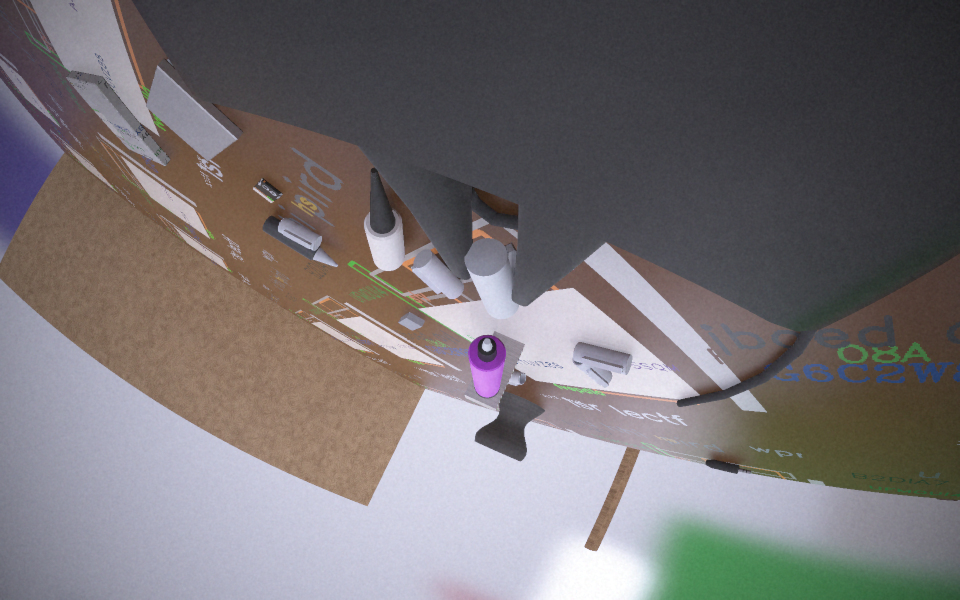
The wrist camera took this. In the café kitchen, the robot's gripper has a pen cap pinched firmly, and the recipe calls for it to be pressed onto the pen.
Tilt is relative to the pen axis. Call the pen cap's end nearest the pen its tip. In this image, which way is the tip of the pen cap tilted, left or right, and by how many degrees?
Right, 10 degrees

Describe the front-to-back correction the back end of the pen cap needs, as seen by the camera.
Leaning toward the camera

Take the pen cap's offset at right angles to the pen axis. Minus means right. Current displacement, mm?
-4 mm

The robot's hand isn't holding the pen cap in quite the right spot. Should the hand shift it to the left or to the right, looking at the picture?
It should shift it to the left.

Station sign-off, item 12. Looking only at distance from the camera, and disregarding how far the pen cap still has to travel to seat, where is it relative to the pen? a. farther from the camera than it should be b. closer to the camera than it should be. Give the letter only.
a

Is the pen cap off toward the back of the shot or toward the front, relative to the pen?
Toward the back

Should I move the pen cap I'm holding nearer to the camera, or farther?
I should move it nearer.
